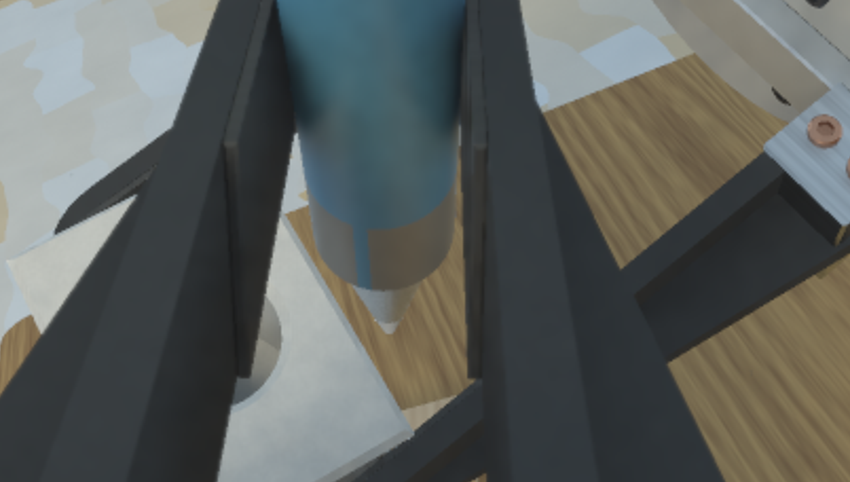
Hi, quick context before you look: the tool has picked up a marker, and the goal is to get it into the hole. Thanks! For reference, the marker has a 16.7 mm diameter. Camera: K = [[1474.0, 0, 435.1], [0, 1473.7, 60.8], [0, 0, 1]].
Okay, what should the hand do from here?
Move the marker 24.9 mm left and 8.3 mm to the far side. Then push it straight in.
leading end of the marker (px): (389, 328)
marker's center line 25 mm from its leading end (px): (385, 255)
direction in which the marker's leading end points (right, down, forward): [-0.01, 0.51, 0.86]
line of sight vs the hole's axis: 22 deg
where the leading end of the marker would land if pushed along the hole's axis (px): (390, 352)
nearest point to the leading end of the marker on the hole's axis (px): (200, 312)
